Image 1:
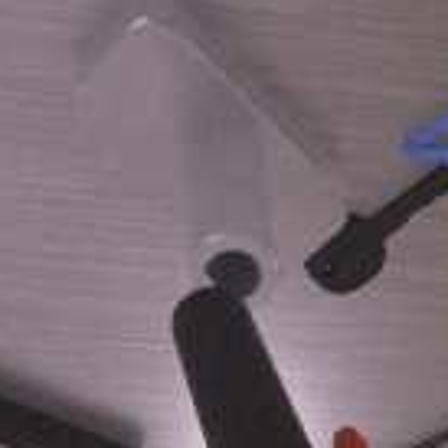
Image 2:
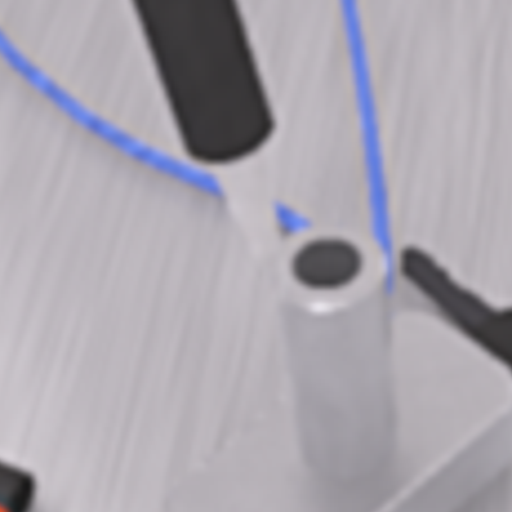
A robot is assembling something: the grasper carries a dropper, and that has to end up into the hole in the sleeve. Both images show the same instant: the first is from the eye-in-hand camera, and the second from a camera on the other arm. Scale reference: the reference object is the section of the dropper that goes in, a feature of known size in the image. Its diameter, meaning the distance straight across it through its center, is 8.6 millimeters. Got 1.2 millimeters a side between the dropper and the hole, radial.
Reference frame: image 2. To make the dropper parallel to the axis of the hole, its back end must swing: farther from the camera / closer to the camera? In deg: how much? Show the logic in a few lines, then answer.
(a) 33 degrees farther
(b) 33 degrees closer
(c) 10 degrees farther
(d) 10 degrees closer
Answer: If it were straight, the dropper would be seen about 42° from end-on
It's seen about 52° from end-on
Its back end leans 52 - 42 = 10° farther from the camera, so its tip points closer to the camera
Answer: d
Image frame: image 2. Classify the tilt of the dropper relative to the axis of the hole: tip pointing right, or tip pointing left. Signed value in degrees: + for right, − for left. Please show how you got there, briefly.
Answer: Tip at (287, 303)
50 mm back along its center line: (191, 19)
If it were straight, that would be at (249, 42)
The difference has a component of 56.8 px left
At about 7.76 px/mm, that's 56.8 / 7.76 = 7.3 mm
Its back end leans asin(7.3 / 50) = 8° that way, so its tip points right
Answer: 8
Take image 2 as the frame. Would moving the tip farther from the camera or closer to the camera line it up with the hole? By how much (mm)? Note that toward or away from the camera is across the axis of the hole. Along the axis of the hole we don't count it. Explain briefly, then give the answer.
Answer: Image 2: tip at (287, 303), hole at (326, 263)
Image 1: tip at (184, 254), hole at (232, 275)
Let g be the gap along the axis, d the offset away from image 2's camera, and s the offset to the right in image 2
s ≈ -6.7 mm
In image 2 it looks -5.1 mm out along the axis: 0.69 g + 0.73 d + 0.01 s = -5.1
In image 1 it looks -8.6 mm across the axis (right is positive): 1.0 d + 0.09 s = -8.6
Solving: g = 1.2 mm, d = -8.0 mm
Answer: 8.0 mm farther
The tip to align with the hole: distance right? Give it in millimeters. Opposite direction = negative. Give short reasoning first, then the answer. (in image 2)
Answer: Tip at (287, 303), hole at (326, 263)
Gap along the axis ≈ 1.2 mm
Pushed straight in, it lands at (287, 308)
Its miss has a component of 44.7 px left
Scale that way ≈ 6.66 px/mm
Offset = 44.7 / 6.66 = 6.7 mm
Answer: 6.7
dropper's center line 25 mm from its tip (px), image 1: (205, 309)
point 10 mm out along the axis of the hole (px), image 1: (235, 305)
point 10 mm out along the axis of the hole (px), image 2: (321, 217)
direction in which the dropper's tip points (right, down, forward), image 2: [0.18, 0.69, 0.70]
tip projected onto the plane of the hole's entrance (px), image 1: (184, 250)
